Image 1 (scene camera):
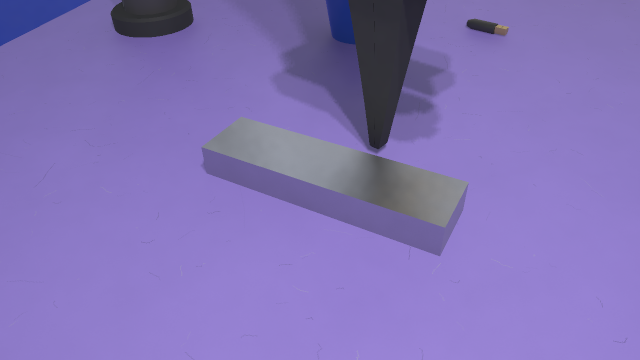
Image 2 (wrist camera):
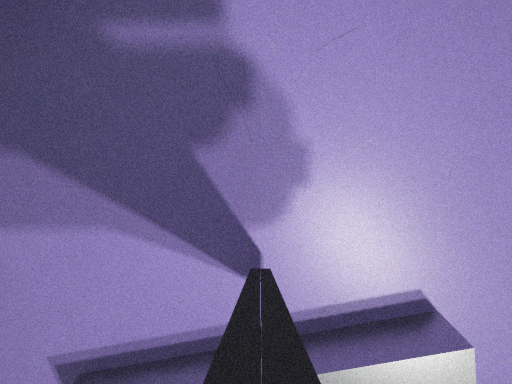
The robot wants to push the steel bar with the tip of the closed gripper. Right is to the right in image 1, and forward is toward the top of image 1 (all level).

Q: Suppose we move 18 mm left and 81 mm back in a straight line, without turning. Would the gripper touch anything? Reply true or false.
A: true
